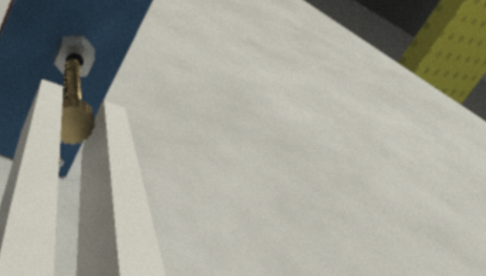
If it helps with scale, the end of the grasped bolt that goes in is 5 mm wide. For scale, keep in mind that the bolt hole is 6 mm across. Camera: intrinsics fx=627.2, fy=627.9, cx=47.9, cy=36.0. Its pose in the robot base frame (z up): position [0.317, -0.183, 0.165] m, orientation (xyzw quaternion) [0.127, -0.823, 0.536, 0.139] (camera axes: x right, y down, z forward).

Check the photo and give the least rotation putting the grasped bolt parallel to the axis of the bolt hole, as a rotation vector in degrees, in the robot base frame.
[1, 0, -2]
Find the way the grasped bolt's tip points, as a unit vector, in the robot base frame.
[0.03, -1.00, 0.01]
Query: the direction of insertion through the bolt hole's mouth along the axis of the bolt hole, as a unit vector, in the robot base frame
[0.00, -1.00, 0.00]
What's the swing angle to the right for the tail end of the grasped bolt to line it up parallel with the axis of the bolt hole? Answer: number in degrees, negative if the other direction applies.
-1
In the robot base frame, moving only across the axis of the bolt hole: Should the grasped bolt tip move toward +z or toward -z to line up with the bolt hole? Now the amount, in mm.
+z, 2 mm
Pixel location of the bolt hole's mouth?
(74, 61)
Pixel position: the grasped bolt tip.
(72, 65)
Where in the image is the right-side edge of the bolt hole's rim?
(83, 61)
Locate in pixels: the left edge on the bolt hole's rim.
(65, 60)
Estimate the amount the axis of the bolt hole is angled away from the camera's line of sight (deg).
26°
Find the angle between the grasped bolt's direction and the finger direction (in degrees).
2°
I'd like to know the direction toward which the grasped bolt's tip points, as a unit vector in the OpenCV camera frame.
[0.04, -0.41, 0.91]
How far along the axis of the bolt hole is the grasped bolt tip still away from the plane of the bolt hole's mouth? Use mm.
0 mm
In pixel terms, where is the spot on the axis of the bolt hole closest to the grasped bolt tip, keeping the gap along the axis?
(74, 61)
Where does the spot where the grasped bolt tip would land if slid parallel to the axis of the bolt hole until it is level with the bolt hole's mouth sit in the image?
(72, 65)
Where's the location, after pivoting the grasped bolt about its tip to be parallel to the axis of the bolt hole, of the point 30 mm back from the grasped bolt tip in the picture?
(69, 113)
